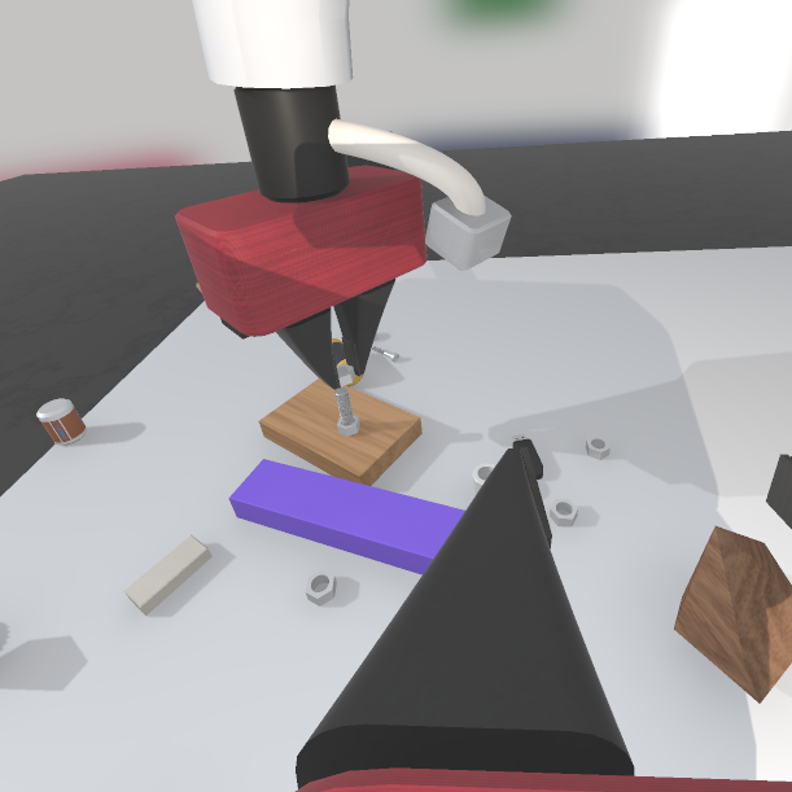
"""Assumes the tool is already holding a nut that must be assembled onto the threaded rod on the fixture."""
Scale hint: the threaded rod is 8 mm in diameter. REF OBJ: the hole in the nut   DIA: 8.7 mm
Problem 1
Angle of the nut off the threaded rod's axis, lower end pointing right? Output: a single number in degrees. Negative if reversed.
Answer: 3

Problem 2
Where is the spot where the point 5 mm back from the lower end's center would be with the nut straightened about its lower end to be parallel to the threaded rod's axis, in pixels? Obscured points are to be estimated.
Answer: (342, 373)

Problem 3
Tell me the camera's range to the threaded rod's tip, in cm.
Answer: 29.8 cm

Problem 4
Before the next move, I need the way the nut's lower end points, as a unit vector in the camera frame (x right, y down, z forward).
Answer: [0.11, 0.85, 0.52]

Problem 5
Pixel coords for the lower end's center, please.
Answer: (344, 379)

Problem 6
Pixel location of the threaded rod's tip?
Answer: (341, 391)

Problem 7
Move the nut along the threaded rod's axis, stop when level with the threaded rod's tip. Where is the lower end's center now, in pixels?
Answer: (345, 388)
